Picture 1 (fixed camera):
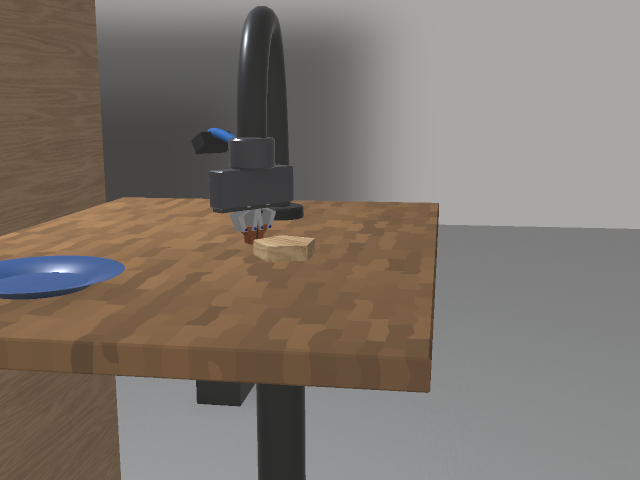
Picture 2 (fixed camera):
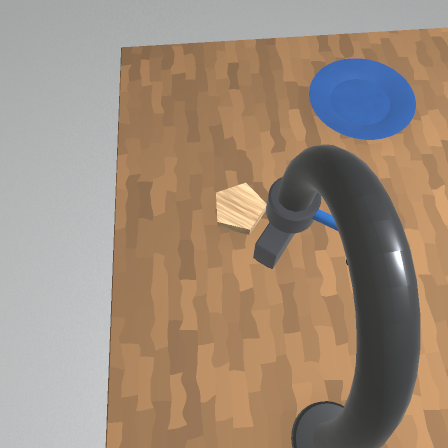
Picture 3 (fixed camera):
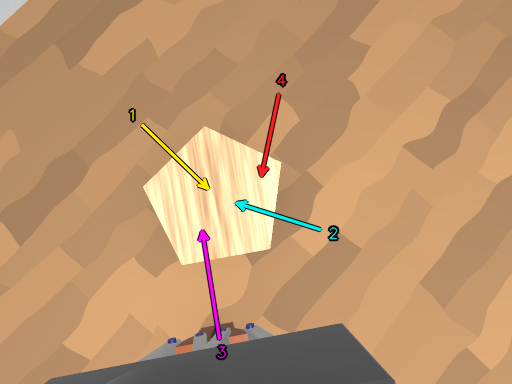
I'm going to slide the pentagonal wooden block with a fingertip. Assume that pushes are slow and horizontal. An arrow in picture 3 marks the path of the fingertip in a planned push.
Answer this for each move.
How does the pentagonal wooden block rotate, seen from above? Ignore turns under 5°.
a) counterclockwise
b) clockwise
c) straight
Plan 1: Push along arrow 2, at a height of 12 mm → c
